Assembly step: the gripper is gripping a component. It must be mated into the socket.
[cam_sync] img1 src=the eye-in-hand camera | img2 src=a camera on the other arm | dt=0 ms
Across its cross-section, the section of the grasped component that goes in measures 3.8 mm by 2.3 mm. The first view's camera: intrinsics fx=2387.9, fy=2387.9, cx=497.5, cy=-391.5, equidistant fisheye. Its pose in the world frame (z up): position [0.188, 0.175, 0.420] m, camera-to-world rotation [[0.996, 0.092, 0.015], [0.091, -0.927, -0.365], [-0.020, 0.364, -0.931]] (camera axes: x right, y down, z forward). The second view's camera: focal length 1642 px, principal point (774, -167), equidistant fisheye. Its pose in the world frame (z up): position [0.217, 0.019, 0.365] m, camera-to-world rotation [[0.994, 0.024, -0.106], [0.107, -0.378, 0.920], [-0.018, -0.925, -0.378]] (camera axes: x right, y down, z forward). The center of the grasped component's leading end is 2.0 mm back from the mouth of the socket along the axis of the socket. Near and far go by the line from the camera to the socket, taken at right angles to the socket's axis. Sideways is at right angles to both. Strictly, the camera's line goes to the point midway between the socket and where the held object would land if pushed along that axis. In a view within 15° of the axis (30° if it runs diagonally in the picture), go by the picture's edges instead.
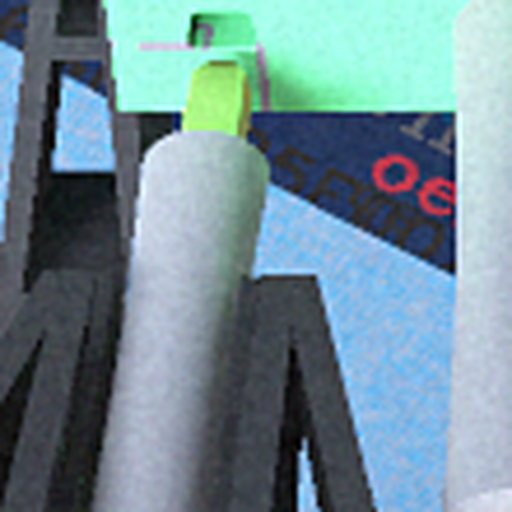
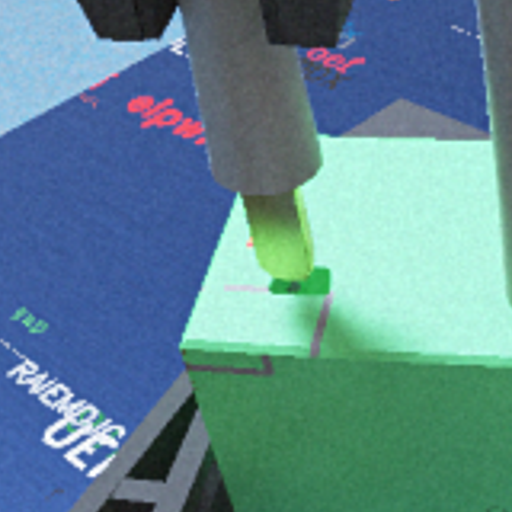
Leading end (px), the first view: (221, 70)
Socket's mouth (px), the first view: (222, 31)
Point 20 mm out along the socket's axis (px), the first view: (186, 258)
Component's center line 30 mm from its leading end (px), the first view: (166, 441)
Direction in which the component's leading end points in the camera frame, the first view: [0.00, -0.46, 0.89]
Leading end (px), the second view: (292, 272)
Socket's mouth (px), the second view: (301, 280)
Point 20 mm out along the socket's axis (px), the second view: (246, 32)
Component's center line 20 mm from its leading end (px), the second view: (235, 17)
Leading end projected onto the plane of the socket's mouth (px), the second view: (297, 294)
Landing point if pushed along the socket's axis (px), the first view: (224, 50)
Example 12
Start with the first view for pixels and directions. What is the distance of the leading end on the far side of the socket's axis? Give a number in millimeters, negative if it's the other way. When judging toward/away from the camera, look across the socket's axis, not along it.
1.3
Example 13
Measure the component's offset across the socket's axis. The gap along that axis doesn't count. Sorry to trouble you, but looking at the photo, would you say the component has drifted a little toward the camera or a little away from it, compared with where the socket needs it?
away
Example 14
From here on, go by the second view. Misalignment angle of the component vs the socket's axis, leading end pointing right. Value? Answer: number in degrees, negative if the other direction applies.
0
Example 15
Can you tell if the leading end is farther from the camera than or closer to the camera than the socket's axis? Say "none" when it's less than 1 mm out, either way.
Closer
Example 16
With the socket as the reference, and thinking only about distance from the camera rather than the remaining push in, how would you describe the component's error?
Closer to the camera than the target
